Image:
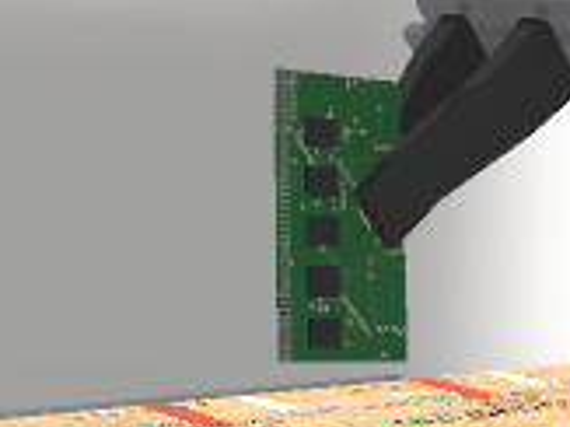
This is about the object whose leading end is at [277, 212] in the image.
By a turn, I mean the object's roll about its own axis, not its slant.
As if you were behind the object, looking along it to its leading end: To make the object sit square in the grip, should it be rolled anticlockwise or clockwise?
anticlockwise
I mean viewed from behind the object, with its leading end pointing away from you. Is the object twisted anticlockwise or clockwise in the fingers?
clockwise
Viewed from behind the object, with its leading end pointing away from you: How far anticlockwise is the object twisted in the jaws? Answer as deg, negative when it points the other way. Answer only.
-9
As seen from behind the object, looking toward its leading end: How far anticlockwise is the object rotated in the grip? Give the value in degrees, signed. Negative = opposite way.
-9
